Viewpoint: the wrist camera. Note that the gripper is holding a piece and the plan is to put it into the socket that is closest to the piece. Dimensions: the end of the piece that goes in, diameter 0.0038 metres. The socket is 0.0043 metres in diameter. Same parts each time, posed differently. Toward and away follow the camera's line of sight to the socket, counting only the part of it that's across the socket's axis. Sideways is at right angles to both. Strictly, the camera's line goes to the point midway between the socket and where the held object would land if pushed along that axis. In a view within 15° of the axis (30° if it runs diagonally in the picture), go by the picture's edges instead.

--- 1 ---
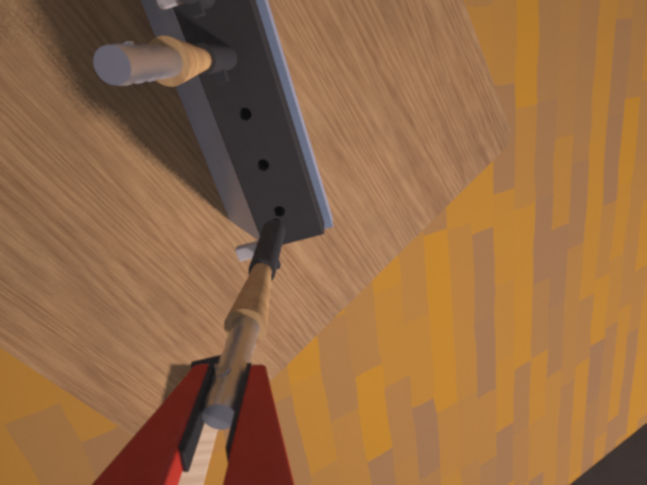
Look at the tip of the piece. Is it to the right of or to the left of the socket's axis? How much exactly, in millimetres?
0 mm
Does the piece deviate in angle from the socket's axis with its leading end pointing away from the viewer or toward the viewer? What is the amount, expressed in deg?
0 degrees
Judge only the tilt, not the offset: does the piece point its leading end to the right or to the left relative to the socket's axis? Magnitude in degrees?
0 degrees
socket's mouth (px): (279, 211)
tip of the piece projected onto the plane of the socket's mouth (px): (279, 211)

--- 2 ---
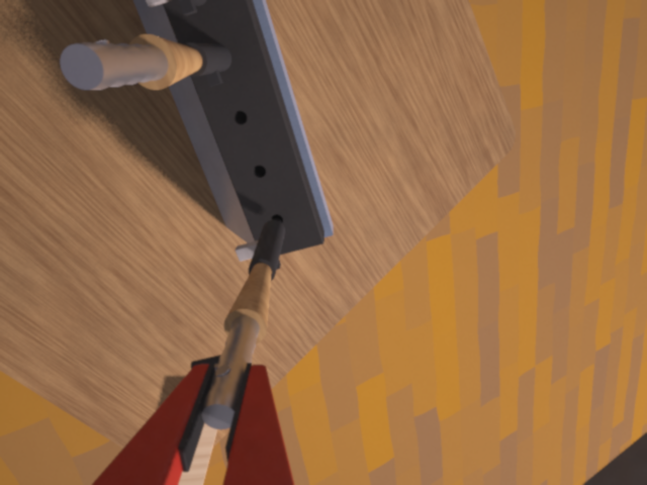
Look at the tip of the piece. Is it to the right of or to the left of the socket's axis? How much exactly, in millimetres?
0 mm
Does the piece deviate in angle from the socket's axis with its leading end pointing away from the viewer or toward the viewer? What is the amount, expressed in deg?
0 degrees
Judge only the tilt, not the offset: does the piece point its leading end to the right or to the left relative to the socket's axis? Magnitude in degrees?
0 degrees
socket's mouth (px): (277, 220)
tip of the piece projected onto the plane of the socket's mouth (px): (277, 220)

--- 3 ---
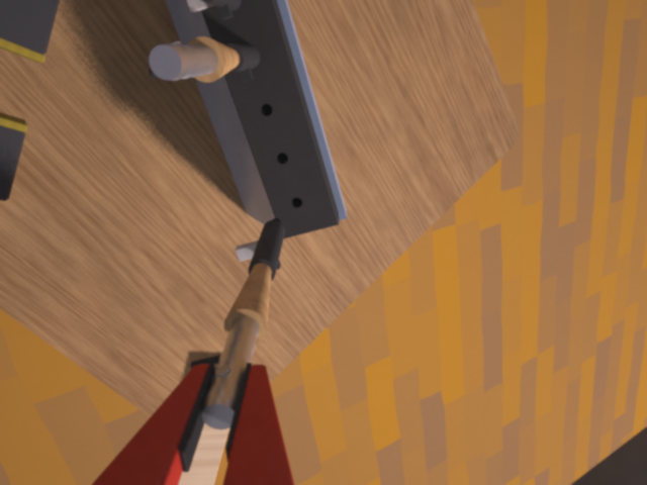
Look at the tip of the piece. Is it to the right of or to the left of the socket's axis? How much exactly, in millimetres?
5 mm left
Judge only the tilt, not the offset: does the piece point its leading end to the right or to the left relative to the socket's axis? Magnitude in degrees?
1 degree left
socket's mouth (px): (297, 202)
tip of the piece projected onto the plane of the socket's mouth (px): (283, 202)

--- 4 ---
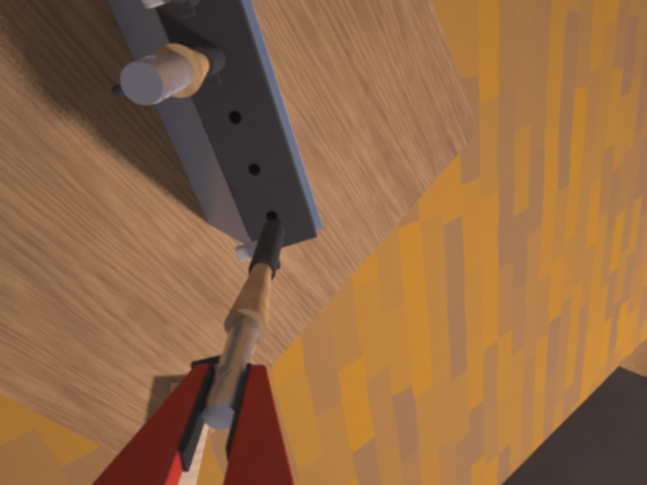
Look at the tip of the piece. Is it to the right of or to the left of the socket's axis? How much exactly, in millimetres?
1 mm right
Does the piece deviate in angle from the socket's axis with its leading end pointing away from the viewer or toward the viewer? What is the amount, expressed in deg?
1 degree away
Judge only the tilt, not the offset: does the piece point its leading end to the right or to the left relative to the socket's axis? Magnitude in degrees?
7 degrees right
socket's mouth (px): (271, 216)
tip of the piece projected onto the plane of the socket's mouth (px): (275, 215)

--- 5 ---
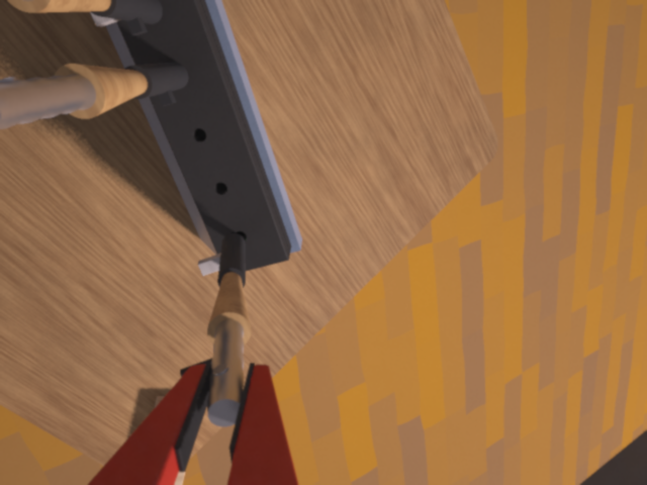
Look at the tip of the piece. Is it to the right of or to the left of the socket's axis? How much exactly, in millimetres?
2 mm left
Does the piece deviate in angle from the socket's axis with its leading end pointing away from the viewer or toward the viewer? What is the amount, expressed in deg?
8 degrees away
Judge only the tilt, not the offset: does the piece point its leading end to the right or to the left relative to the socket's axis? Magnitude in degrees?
8 degrees left
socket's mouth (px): (240, 236)
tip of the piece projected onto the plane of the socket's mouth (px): (234, 236)
